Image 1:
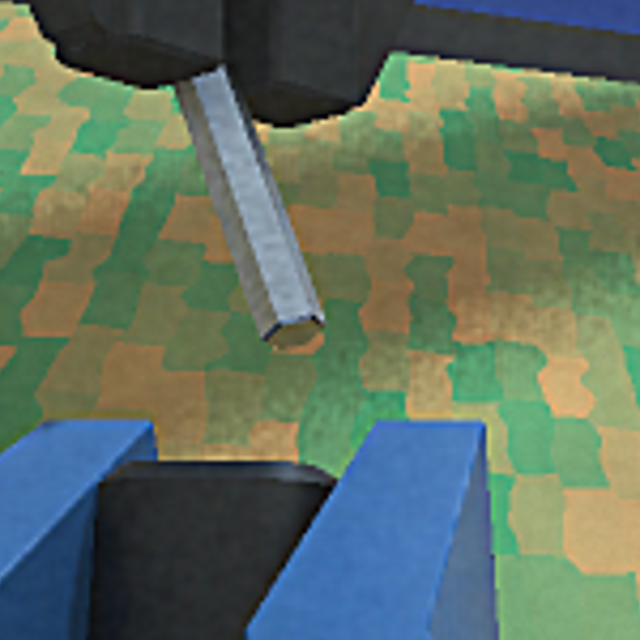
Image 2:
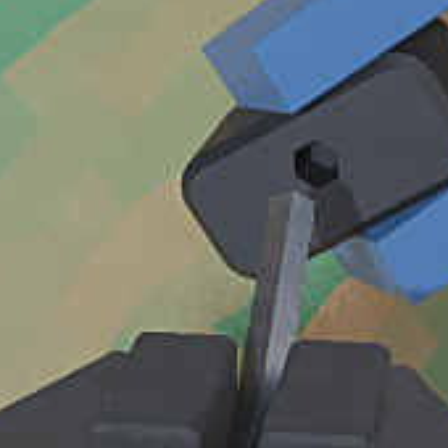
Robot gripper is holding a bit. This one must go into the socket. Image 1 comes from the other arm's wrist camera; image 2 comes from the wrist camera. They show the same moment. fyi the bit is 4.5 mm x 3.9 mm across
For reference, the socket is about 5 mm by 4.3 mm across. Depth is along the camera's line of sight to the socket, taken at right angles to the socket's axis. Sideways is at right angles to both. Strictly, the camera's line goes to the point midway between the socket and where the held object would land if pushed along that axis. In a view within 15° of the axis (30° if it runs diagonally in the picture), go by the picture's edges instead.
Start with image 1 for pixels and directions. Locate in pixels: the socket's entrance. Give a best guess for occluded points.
x=287, y=493
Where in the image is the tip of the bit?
x=295, y=335
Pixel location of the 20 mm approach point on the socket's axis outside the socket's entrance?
x=302, y=204
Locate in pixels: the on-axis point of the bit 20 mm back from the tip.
x=210, y=96
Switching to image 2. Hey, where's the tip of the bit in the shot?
x=292, y=206
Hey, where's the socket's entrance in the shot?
x=316, y=164
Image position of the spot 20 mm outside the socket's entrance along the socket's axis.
x=268, y=247
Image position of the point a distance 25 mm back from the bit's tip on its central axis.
x=255, y=437
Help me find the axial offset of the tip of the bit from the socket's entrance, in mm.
10.8 mm
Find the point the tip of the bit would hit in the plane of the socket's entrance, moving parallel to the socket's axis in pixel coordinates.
x=317, y=164
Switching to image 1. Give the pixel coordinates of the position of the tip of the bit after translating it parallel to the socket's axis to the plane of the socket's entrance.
x=287, y=492
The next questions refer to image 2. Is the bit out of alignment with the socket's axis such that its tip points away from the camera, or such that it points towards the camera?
Towards
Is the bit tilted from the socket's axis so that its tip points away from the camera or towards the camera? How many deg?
Towards, 20°
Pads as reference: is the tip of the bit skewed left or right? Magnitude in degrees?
Left, 1°
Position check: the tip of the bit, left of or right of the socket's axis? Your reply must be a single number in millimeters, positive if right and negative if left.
0.0
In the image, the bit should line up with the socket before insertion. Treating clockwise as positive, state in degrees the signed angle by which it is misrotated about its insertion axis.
+10°
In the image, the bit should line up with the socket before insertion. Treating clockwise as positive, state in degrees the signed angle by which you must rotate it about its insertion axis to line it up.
-10°
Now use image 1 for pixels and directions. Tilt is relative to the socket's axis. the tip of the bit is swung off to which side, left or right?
right
